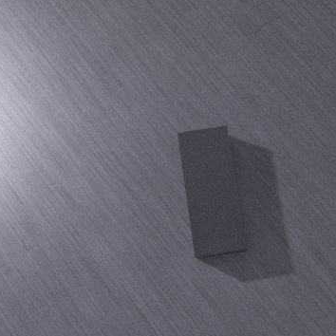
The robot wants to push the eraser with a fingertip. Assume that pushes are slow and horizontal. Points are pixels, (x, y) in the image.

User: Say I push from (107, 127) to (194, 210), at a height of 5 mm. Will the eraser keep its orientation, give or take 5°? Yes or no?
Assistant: No
